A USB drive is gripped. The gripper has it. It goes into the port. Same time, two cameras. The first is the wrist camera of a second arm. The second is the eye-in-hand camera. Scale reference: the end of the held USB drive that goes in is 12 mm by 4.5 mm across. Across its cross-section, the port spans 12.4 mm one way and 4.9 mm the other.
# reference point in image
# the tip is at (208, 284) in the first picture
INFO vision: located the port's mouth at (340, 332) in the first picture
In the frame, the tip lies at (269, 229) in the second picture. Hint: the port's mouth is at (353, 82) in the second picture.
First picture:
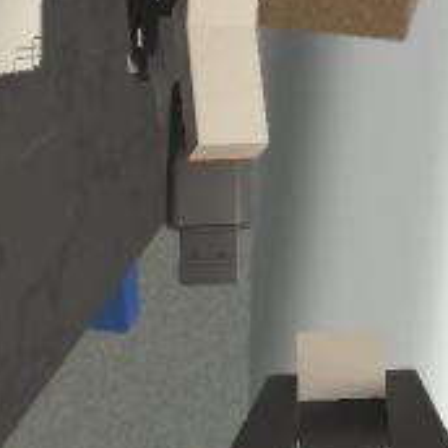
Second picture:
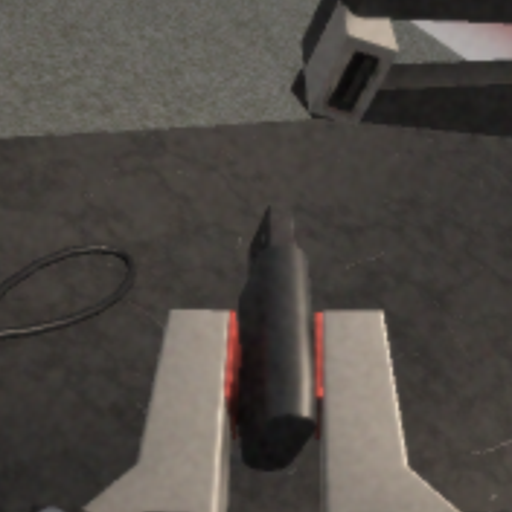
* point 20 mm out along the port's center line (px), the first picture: (337, 234)
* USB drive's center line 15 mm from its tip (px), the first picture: (209, 214)
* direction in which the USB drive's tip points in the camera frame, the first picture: [0.03, 0.97, -0.25]
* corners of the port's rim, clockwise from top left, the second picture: (355, 49), (381, 58), (350, 113), (325, 105)
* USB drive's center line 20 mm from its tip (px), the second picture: (273, 316)
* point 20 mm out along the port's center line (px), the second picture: (367, 156)
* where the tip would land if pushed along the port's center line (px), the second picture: (268, 186)
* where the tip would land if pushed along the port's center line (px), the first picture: (208, 340)
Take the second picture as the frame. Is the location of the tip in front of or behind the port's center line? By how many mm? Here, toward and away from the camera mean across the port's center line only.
21.9 mm behind
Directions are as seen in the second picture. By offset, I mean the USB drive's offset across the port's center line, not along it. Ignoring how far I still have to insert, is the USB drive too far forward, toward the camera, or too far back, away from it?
It's too far back.
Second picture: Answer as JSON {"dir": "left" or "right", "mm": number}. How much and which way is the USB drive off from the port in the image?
{"dir": "left", "mm": 17.2}
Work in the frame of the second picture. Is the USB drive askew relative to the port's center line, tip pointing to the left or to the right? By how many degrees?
0 deg
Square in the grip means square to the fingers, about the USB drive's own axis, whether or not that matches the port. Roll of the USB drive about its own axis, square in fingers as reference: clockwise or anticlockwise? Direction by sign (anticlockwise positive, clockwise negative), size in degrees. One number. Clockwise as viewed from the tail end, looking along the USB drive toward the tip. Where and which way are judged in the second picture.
-20
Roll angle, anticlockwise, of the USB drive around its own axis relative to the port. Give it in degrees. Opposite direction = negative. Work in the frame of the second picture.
+3
